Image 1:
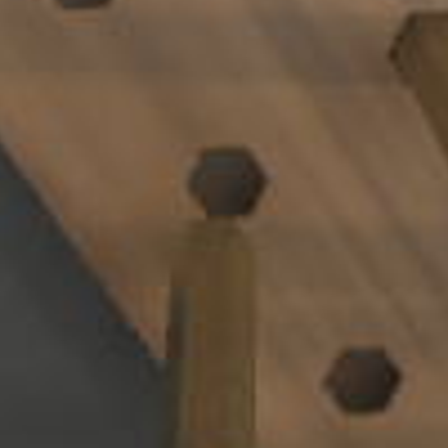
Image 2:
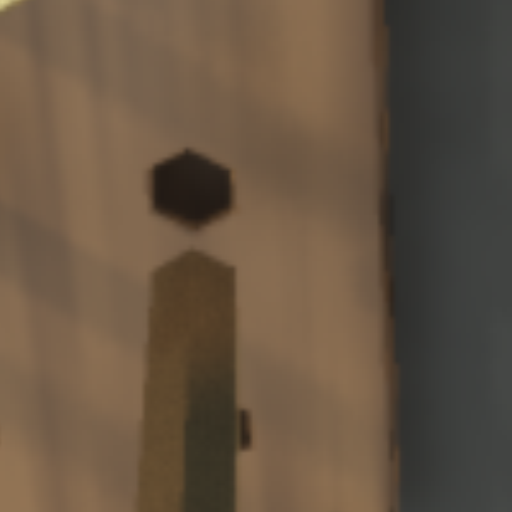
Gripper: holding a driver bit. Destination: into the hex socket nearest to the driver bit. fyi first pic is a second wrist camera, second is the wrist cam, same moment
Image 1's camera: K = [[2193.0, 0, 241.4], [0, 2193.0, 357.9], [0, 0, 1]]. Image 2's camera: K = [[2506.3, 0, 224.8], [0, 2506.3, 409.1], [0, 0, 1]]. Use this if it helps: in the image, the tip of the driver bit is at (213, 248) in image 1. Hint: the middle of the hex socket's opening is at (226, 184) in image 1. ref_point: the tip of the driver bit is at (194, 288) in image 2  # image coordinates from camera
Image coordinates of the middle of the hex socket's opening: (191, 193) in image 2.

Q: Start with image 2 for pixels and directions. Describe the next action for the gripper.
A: Swing the driver bit's rear end 5° to the left and 8° further from the camera, pivoting on its leading end. Shift the driver bit 2 mm to the left and 1 mm further from the camera. Then push it straight in.
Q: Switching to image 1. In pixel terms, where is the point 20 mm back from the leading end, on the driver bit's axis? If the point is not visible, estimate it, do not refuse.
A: (210, 344)
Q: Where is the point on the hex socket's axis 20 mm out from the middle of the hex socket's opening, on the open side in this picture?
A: (231, 236)
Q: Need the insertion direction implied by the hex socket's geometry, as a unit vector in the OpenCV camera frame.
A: [-0.03, -0.32, 0.95]
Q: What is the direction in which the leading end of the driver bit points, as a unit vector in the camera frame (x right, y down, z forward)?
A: [0.00, -0.47, 0.88]
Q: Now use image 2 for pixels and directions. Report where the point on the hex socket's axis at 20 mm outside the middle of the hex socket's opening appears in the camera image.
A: (162, 312)
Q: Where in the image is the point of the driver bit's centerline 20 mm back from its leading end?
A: (191, 399)
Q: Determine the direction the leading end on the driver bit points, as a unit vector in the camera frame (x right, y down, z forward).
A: [0.00, -0.47, 0.88]
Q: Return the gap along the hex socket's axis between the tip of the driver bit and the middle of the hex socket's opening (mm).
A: 17 mm
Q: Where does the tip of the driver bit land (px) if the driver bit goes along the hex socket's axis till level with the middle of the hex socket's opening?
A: (217, 186)
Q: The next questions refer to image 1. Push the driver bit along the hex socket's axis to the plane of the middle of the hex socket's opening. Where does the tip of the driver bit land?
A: (210, 202)
